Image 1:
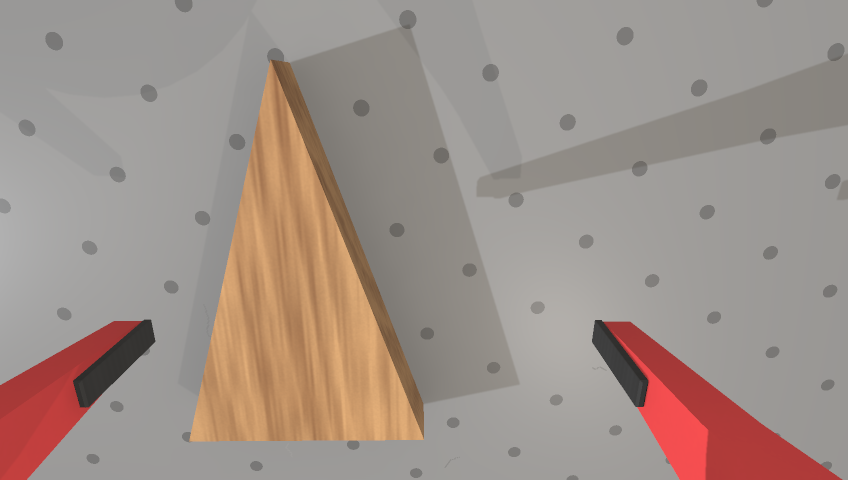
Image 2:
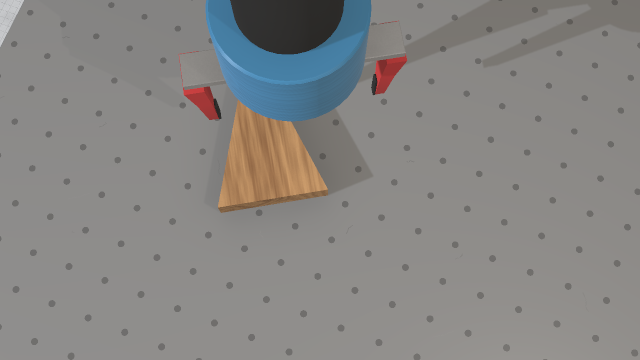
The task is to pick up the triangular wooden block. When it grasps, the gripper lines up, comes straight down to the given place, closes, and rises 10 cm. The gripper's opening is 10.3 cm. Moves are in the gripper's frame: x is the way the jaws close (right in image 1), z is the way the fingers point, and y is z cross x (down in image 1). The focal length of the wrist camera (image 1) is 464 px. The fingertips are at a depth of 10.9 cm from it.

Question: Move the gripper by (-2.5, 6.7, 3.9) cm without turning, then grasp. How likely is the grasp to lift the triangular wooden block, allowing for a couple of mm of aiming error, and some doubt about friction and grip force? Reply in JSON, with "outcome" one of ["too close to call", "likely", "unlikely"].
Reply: {"outcome": "unlikely"}

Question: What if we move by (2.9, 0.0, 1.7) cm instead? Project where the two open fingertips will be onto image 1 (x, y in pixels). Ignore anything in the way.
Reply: (297, 298) and (677, 299)

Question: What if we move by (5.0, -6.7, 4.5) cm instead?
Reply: (376, 36) and (740, 40)
